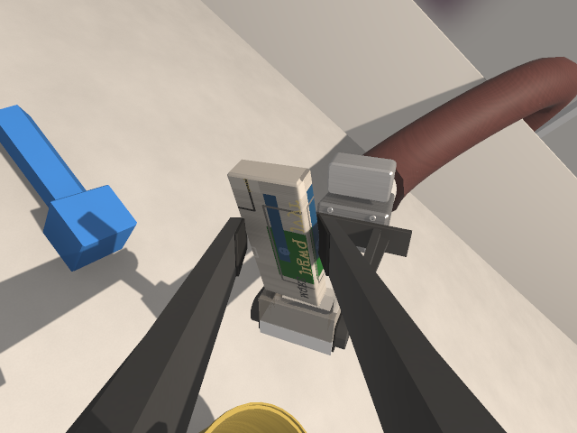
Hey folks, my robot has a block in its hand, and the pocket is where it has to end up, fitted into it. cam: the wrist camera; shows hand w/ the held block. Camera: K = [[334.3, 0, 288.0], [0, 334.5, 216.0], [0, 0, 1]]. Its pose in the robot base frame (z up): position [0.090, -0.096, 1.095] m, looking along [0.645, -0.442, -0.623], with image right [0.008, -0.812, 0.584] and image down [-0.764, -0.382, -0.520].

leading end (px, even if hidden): [295, 290]
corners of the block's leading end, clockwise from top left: [275, 276], [324, 290], [317, 305], [267, 289]
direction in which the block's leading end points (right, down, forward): [0.16, 0.74, 0.65]
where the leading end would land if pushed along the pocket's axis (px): [295, 299]
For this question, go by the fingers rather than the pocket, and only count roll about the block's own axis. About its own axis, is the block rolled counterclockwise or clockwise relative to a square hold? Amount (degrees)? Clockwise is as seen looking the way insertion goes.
27° clockwise
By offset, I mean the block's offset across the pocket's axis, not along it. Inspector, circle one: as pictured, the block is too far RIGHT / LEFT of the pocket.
Left
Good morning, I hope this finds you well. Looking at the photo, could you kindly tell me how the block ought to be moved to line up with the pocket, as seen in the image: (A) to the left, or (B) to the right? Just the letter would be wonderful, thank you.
B
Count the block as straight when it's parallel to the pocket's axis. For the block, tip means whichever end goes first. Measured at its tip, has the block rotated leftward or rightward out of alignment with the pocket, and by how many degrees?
Rightward, 9°
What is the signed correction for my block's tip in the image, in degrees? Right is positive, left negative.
-9°
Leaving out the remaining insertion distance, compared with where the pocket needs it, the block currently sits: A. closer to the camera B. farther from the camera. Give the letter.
A
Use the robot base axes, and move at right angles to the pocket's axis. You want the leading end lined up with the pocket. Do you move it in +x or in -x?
+x
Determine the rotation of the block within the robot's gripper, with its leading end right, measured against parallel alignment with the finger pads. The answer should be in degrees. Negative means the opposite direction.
10
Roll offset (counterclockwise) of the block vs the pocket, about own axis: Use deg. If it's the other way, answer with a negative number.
-6
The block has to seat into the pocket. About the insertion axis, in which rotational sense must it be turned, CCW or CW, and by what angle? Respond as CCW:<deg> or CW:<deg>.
CCW:6
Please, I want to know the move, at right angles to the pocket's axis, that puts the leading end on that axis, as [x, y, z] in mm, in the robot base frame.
[2.8, -3.3, 1.1]
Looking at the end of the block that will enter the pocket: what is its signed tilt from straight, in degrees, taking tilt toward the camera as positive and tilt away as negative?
-11°
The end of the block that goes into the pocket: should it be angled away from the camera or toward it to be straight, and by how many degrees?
Toward the camera, 11°
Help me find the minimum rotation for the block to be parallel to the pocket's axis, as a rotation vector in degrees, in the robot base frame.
[9, 7, -9]
